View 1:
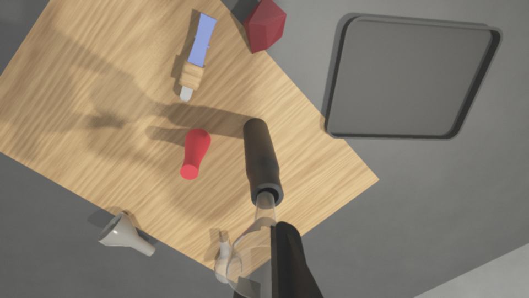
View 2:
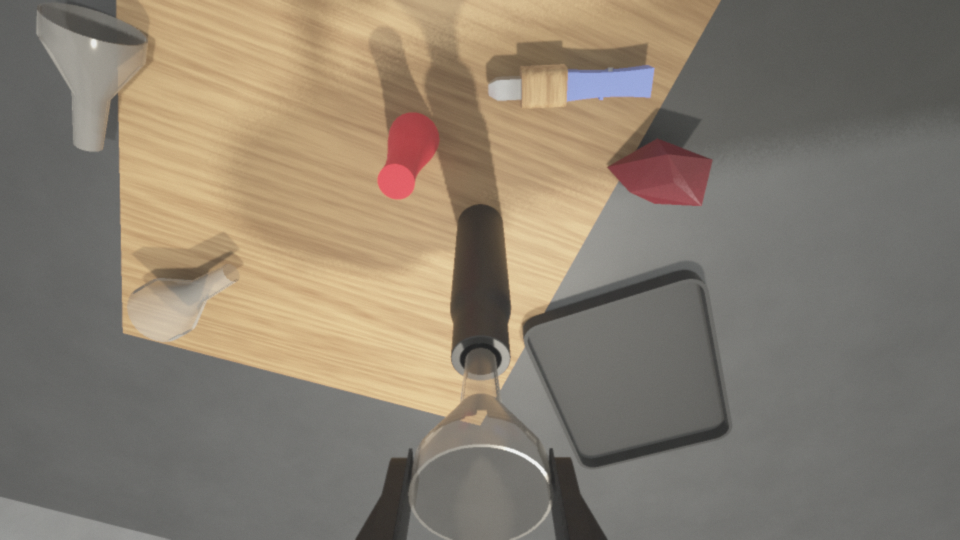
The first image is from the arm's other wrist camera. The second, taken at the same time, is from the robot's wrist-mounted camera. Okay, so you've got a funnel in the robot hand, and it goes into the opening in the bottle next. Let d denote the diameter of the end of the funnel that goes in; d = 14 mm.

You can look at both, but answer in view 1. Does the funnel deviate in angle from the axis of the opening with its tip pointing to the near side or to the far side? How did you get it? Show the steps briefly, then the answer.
Tip at (265,198)
50 mm back along its center line: (265,259)
If it were straight, that would be at (275,262)
The difference has a component of 4.2 px to the near side
At about 1.35 px/mm, that's 4.2 / 1.35 = 3.1 mm
Its tail end leans asin(3.1 / 50) = 4° that way, so its tip points to the far side
=> Far side

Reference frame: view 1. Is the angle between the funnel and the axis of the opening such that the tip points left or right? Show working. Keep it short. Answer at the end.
Tip at (265,198)
50 mm back along its center line: (265,259)
If it were straight, that would be at (275,262)
The difference has a component of 9.5 px left
At about 2.01 px/mm, that's 9.5 / 2.01 = 4.7 mm
Its tail end leans asin(4.7 / 50) = 5° that way, so its tip points right
=> Right

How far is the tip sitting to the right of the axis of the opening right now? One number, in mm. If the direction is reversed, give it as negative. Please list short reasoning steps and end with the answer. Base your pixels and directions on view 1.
Tip at (265,198), opening at (267,196)
Gap along the axis ≈ 2.8 mm
Pushed straight in, it lands at (264,196)
Its miss has a component of 2.4 px left
Scale that way ≈ 1.47 px/mm
Offset = 2.4 / 1.47 = 1.6 mm
=> -1.6

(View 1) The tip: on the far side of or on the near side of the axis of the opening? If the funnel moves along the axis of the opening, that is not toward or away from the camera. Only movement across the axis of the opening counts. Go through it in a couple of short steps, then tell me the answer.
View 1: tip at (265,198), opening at (267,196)
View 2: tip at (480,360), opening at (480,359)
Let g be the gap along the axis, d the offset away from view 1's camera, and s the offset to the right in view 1
s ≈ -1.6 mm
In view 1 it looks 0.9 mm out along the axis: 0.63 g + 0.78 d + 0.01 s = 0.9
In view 2 it looks 0.0 mm across the axis (right is positive): -0.83 d + 0.55 s = 0.0
Solving: g = 2.8 mm, d = -1.1 mm
=> Near side
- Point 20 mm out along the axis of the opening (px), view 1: (271,217)
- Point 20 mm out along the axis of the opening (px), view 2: (480,399)
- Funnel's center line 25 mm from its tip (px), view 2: (480,407)
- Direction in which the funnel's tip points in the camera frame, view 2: [0.00, -0.43, 0.90]
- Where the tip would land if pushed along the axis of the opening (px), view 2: (480,355)

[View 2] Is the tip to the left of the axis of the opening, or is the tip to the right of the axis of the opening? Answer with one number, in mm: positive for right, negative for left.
0.0
